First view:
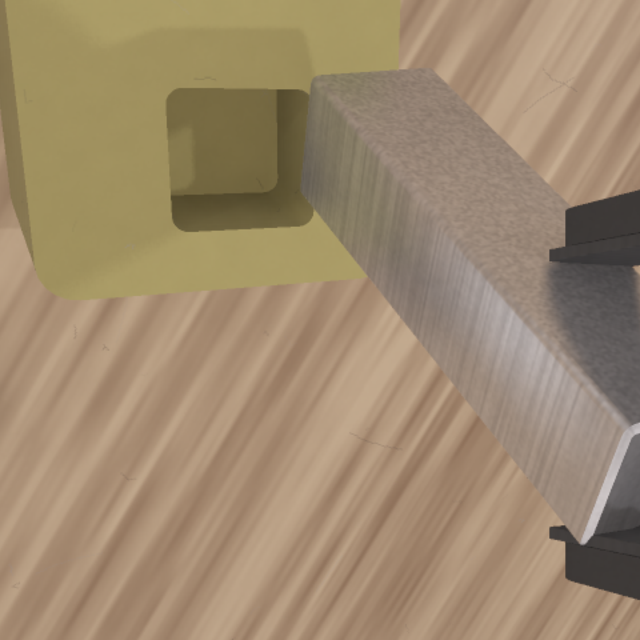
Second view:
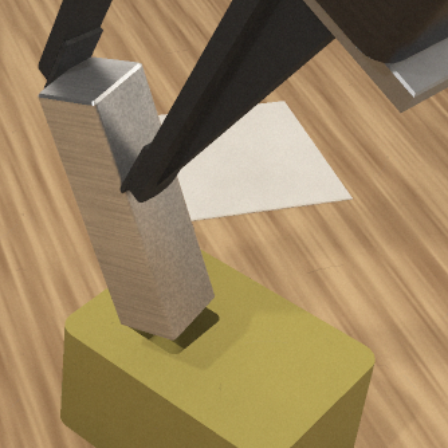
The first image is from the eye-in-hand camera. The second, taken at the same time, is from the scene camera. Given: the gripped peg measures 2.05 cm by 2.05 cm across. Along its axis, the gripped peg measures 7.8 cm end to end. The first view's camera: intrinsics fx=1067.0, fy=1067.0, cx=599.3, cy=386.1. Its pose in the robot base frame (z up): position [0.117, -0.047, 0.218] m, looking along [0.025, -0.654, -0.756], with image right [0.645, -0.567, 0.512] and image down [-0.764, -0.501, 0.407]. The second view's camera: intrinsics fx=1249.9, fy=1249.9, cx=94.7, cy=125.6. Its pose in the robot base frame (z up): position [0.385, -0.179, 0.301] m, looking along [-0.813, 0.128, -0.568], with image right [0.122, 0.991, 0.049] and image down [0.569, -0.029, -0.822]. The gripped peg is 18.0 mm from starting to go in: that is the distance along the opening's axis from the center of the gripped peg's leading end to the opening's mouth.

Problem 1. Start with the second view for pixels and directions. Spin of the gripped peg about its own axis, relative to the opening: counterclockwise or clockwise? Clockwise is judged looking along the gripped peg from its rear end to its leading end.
counterclockwise
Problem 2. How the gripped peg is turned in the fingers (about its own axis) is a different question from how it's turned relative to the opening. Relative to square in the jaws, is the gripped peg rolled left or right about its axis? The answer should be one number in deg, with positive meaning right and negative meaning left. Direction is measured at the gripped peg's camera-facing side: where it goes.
18
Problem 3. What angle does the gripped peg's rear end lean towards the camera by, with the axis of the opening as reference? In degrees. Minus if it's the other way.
-3
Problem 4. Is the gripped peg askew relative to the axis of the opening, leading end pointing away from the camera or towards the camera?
towards
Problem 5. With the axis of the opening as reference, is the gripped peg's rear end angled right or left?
left
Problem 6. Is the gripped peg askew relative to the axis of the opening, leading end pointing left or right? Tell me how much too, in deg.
right, 20°
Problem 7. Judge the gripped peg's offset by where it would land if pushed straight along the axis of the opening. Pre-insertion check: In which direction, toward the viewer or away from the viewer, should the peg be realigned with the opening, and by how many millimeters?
Away from the viewer, 17 mm
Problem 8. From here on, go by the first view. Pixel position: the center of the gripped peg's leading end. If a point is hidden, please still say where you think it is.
(365,129)
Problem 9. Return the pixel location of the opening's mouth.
(243,160)
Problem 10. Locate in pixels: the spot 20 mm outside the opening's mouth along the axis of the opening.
(278,193)
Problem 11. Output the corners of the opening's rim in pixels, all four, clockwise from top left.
(164,87), (313,89), (313,225), (172,232)
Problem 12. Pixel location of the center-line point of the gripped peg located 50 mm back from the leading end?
(542,327)
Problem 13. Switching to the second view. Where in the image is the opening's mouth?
(169,317)
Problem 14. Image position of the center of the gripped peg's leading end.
(168,311)
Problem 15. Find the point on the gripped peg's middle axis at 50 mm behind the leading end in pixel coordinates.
(119,166)
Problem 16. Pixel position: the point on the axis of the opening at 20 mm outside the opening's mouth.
(174,267)
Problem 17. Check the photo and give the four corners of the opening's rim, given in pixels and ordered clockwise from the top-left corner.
(114,317), (163,281), (223,317), (175,357)
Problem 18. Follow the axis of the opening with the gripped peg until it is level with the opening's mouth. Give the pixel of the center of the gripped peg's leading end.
(163,356)
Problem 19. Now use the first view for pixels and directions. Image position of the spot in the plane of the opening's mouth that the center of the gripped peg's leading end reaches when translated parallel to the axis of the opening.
(327,105)
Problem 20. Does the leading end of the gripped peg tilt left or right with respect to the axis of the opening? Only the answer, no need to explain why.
left
